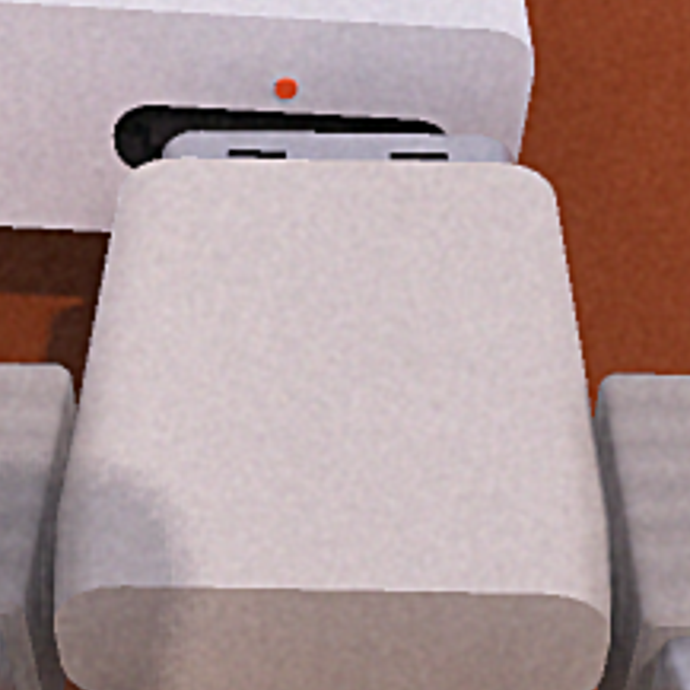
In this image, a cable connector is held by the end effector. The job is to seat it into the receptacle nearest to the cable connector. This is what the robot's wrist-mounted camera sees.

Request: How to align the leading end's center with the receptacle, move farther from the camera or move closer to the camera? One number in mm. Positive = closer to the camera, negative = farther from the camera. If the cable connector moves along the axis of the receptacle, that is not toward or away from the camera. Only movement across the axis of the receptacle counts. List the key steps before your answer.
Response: Leading end at (337, 166), receptacle at (282, 148)
Gap along the axis ≈ 5.8 mm
Pushed straight in, it lands at (338, 122)
Its miss has a component of 27.6 px closer to the camera
Scale that way ≈ 8.6 px/mm
Offset = 27.6 / 8.6 = 3.2 mm
=> -3.2
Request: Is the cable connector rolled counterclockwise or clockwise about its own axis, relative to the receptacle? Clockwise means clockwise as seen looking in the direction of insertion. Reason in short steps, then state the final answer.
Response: Across its leading end, its midline runs from (162, 164) to (513, 169)
Matched to the receptacle, that would run from (162, 157) to (512, 176)
So it's rolled about 3° counterclockwise
=> Counterclockwise
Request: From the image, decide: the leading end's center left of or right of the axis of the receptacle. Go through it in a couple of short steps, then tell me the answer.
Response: Leading end at (337, 166), receptacle at (282, 148)
Gap along the axis ≈ 5.8 mm
Pushed straight in, it lands at (338, 122)
Its miss has a component of 54.2 px right
Scale that way ≈ 11.32 px/mm
Offset = 54.2 / 11.32 = 4.8 mm
=> Right
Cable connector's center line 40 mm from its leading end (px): (331, 602)
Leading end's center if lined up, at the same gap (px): (280, 192)
